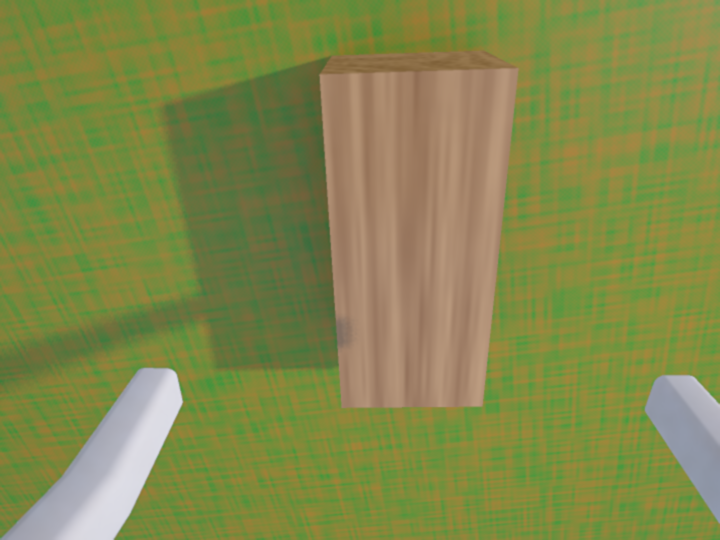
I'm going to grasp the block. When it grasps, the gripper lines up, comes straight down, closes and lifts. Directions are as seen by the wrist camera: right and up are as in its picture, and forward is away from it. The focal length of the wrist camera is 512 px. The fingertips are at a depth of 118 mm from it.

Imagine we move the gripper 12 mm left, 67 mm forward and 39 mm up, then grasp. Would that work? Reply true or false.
true

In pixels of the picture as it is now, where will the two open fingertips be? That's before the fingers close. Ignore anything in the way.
(212, 238) and (511, 241)

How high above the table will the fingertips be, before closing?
32 mm

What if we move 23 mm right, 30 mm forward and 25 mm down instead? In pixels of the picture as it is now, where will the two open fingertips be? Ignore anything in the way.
(294, 450) and (669, 456)

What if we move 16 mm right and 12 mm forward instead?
(257, 377) and (683, 383)

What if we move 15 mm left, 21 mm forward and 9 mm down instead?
(152, 403) and (550, 409)

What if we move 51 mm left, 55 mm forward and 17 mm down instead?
(86, 400) and (403, 405)

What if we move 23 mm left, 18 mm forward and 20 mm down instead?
(116, 449) and (523, 455)

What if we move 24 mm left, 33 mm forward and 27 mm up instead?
(137, 273) and (504, 276)

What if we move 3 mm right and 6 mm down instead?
(194, 416) and (664, 423)
